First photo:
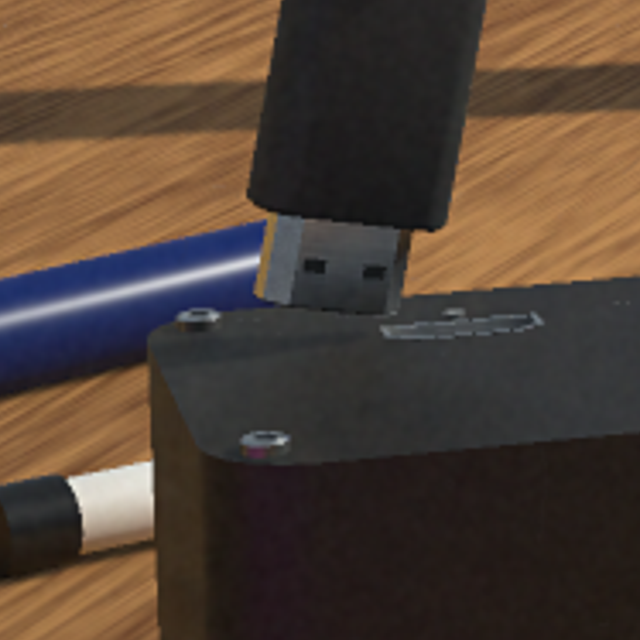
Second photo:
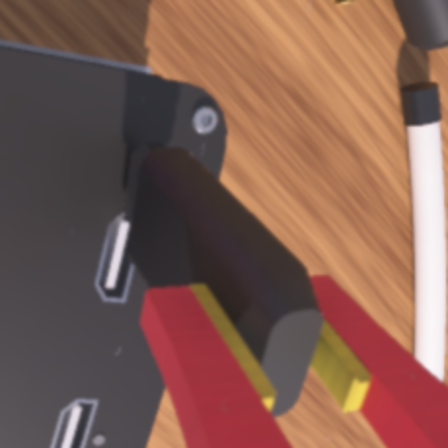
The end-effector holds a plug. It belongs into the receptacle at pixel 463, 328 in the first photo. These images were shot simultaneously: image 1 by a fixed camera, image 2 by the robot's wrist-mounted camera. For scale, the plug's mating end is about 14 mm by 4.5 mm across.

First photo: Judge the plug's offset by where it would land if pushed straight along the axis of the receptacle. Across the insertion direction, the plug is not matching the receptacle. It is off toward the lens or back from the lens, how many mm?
Toward the lens, 3 mm.
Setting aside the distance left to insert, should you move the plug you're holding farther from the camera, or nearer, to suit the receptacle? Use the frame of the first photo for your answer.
Farther
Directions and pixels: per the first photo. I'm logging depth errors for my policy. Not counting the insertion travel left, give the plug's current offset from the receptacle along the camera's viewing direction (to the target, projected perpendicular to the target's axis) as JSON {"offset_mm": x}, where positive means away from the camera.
{"offset_mm": -3}
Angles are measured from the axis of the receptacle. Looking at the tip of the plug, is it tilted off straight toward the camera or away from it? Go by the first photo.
Toward
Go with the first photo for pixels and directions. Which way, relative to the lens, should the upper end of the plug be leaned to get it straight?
Toward the lens
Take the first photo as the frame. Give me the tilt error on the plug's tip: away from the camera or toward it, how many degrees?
Toward the camera, 5°
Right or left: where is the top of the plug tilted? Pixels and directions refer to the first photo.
right
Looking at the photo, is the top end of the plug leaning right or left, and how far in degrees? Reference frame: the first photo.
Right, 12°
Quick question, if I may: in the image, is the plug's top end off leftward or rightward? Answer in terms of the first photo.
It is off 12° rightward.
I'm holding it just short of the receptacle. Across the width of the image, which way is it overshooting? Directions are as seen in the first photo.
To the left.
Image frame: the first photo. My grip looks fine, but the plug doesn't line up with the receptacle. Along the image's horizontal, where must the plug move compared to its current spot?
To the right of it.
